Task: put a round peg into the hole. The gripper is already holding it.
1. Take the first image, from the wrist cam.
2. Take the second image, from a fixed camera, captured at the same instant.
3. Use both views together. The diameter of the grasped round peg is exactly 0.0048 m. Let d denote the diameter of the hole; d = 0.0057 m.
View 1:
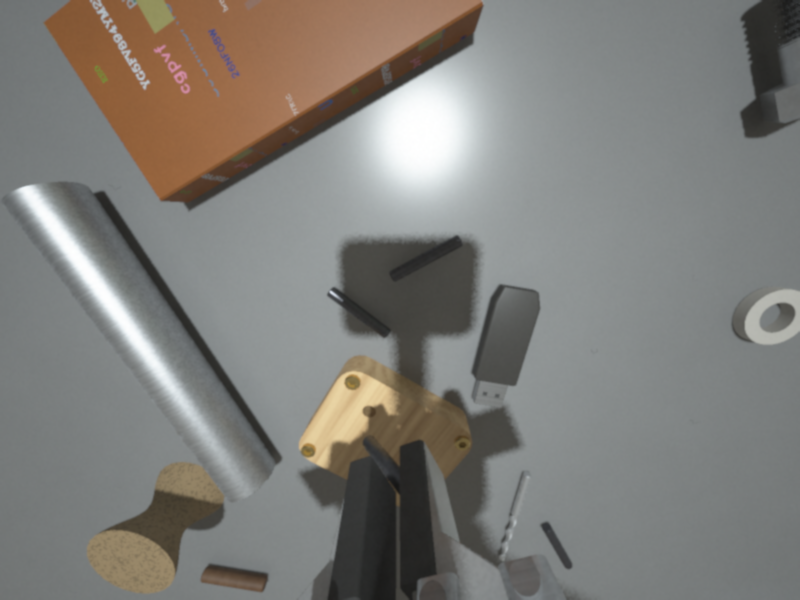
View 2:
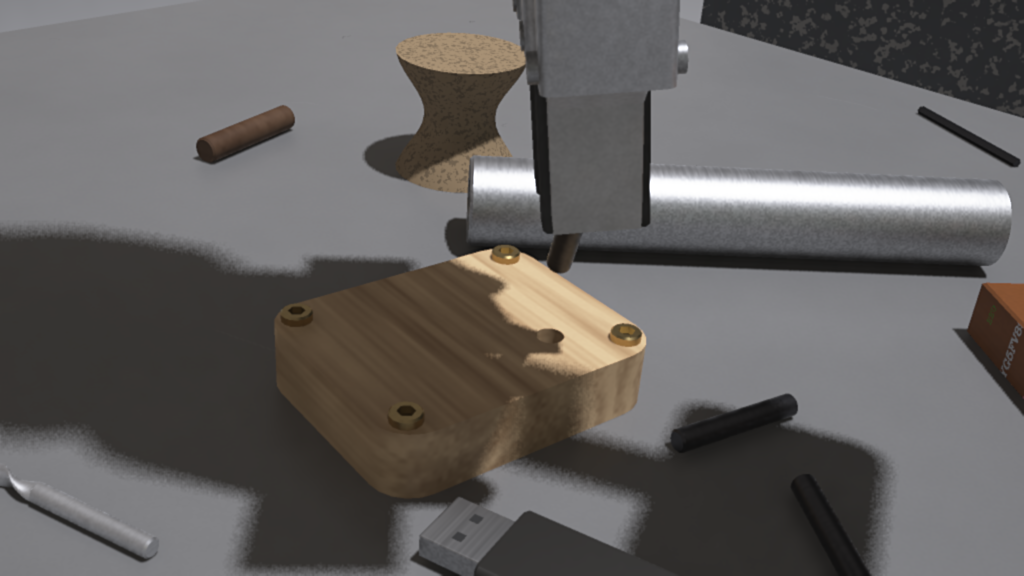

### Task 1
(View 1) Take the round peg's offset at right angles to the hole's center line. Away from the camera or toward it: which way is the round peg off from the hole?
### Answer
toward
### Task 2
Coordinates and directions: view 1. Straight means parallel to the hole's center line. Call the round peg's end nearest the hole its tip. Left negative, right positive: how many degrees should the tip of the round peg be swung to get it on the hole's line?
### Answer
25°
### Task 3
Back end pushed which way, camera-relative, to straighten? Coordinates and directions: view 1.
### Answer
Away from the camera.
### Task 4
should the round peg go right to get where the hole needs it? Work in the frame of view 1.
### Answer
no
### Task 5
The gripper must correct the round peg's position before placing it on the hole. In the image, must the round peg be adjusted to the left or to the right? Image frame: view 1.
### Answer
To the left
